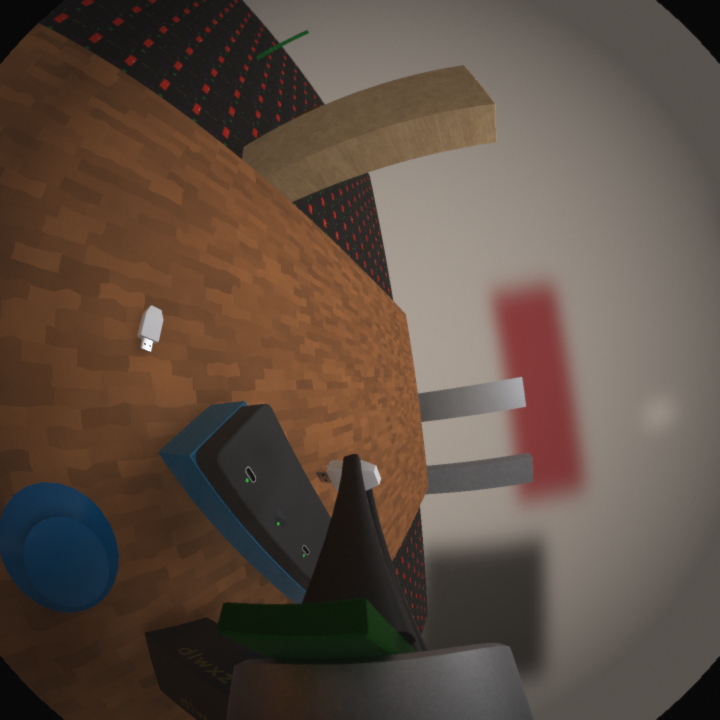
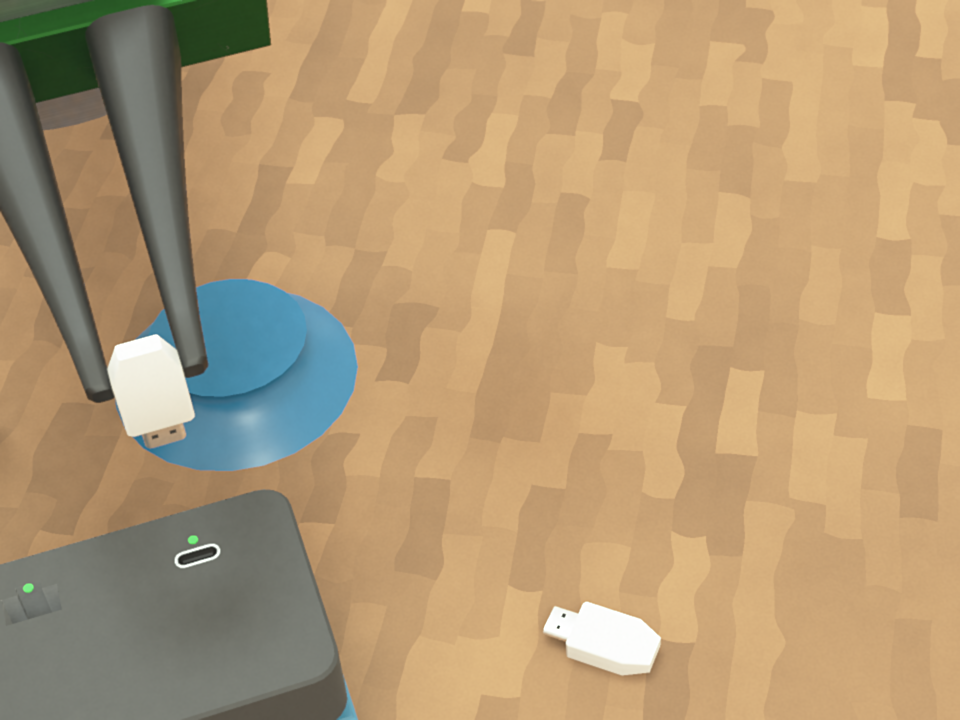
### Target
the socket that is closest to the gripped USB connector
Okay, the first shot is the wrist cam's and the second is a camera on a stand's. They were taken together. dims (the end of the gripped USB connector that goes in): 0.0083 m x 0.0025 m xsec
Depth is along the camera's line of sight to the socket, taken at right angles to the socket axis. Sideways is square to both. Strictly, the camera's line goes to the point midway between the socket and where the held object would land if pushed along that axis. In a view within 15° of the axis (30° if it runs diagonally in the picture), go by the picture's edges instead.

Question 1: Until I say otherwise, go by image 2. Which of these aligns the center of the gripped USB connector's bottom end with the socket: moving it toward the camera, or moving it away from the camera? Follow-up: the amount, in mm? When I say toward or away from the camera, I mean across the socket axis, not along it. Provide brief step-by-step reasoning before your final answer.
Image 2: leading end at [165, 440], socket at [197, 555]
Image 1: leading end at [318, 475], socket at [250, 474]
Let g be the gap along the axis, d the offset away from image 2's camera, and s the offset to the right in image 2
s ≈ 0.6 mm
In image 2 it looks 24.0 mm out along the axis: 0.6 g + 0.8 d = 24.0
In image 1 it looks 30.2 mm out along the axis: 0.72 g - 0.47 d - 0.51 s = 30.2
Solving: g = 41.6 mm, d = -1.2 mm
Answer: 1.2 mm away
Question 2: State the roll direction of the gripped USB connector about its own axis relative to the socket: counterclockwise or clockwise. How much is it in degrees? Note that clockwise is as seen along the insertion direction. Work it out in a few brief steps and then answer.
Across its leading end, its midline runs from [145, 445] to [185, 434]
Matched to the socket, that would run from [145, 445] to [185, 434]
So it's rolled about 0°
Answer: 0°
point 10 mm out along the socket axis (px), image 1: [265, 475]
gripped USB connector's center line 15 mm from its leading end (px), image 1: [349, 475]
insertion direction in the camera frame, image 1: [-0.92, 0.16, 0.35]
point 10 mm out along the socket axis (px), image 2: [189, 528]
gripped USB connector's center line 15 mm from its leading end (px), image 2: [151, 391]
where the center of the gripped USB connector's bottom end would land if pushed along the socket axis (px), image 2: [201, 559]
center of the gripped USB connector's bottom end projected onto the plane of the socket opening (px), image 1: [251, 472]
